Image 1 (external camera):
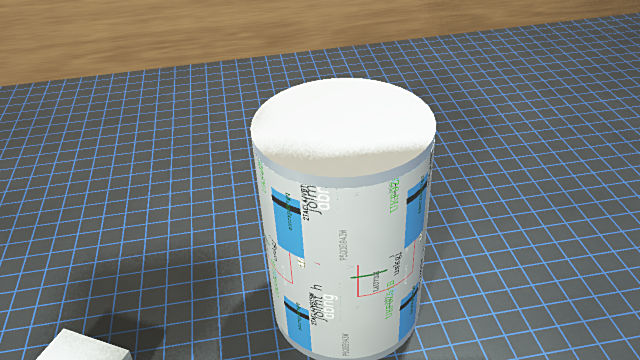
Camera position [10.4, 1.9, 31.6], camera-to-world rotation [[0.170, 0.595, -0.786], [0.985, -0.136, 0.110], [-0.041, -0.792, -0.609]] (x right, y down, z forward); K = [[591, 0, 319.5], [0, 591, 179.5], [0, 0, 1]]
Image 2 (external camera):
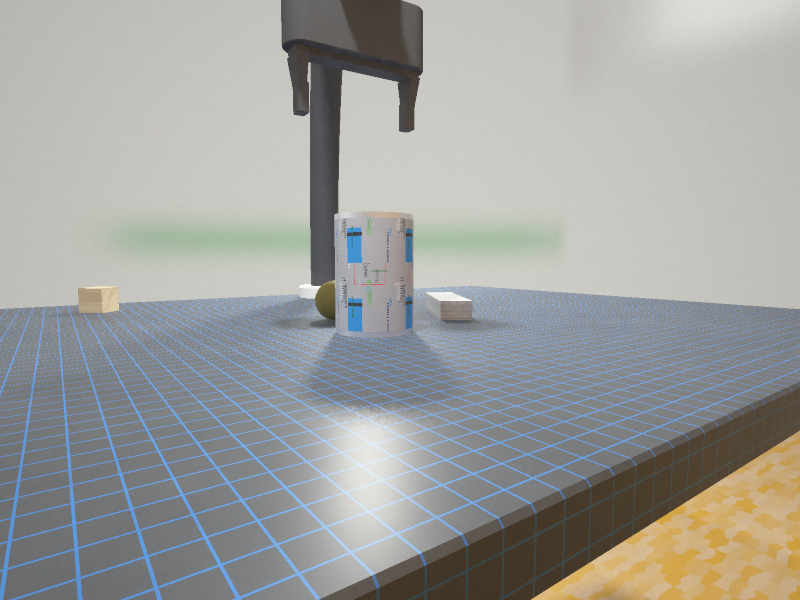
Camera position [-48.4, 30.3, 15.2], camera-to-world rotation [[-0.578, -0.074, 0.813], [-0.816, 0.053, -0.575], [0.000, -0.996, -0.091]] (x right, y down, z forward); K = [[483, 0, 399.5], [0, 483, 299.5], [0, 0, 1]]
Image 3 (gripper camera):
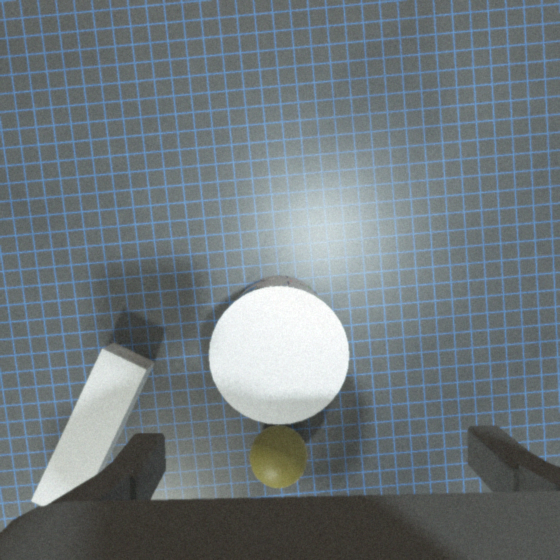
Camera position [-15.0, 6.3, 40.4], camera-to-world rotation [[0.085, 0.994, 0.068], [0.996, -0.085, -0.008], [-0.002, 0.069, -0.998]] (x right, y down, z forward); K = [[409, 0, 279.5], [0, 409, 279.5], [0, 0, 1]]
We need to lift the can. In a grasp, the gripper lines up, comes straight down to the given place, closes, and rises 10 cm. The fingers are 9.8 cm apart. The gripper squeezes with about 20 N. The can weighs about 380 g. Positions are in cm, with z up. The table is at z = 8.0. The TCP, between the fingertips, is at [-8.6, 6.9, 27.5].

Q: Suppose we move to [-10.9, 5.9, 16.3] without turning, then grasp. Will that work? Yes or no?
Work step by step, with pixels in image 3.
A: Open fingertips: [197, 323] and [362, 319]
Their height above the table: 8.3 cm
Way in: clear.
The fingers overlap it by 2.7 cm from their tips.
Width at the pads: 7.1 cm
Once gripped, the pads press on it about 15° from head-on.
Weight: about 380 g
Center of mass: [279, 335], 1.4 cm horizontally from the middle of where it's gripped
The pads can hold that.
Answer: Yes
